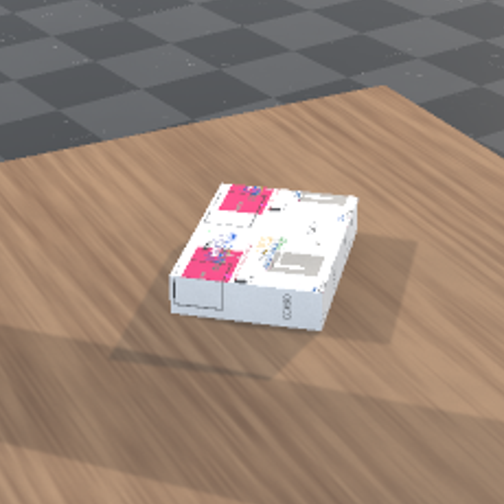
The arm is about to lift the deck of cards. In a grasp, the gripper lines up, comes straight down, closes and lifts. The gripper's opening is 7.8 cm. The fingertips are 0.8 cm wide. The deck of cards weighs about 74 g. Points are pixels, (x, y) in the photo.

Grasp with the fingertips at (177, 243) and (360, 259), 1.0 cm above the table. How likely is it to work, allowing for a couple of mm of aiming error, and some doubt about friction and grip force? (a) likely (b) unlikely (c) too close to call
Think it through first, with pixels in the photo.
Way in: clear.
The fingers overlap it by 0.8 cm from their tips.
Width at the pads: 6.1 cm
Once gripped, the pads press on it head-on.
Weight: about 74 g
Center of mass: (268, 252), 0.1 cm horizontally from the middle of where it's gripped
The pads can hold that.
Answer: a
